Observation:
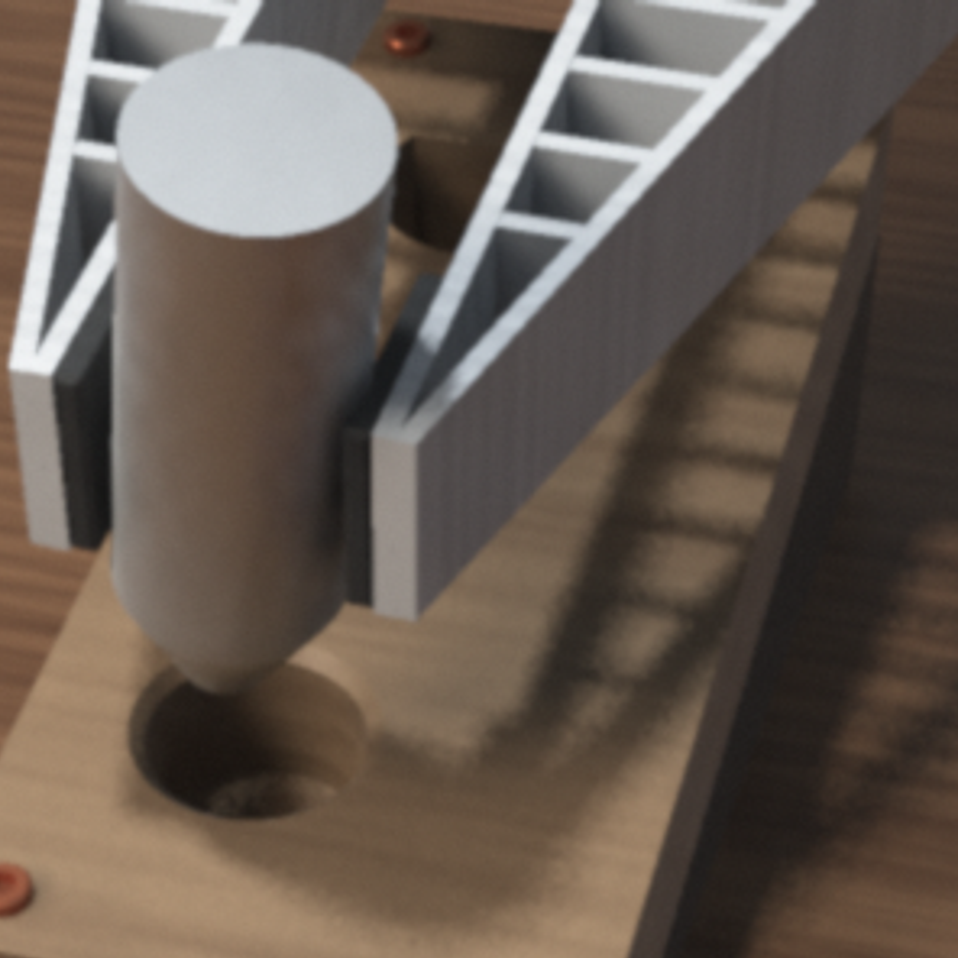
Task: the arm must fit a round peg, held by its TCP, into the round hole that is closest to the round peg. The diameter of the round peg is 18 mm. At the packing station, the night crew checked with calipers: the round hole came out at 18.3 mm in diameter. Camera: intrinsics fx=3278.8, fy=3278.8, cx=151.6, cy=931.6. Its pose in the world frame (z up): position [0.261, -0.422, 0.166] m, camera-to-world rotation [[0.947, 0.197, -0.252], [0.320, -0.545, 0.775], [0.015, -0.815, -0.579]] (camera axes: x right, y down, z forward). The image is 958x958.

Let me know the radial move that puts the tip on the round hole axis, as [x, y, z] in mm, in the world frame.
[0.3, 4.9, 1.2]

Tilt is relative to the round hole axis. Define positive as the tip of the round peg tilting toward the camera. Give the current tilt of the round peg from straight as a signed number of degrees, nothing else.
-7

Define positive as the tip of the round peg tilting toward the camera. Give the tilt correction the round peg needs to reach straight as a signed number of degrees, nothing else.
7

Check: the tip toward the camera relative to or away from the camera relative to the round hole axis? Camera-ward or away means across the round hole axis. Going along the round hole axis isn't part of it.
Toward

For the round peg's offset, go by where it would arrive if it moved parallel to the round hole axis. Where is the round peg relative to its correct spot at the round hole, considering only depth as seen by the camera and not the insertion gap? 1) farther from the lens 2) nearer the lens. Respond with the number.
2

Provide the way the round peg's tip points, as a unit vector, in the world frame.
[-0.11, 0.32, -0.94]

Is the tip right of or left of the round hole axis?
Left

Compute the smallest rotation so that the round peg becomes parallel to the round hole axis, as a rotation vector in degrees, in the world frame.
[-5, -6, -2]

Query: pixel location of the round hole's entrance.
[255, 727]

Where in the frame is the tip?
[225, 659]

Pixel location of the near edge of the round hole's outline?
[260, 809]

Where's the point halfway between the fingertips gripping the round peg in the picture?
[214, 495]

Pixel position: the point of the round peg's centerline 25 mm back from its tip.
[239, 435]

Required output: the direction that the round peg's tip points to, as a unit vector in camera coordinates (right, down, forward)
[-0.02, 0.57, 0.82]

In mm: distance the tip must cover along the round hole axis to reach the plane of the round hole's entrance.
12 mm

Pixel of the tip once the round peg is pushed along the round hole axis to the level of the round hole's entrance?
[233, 770]
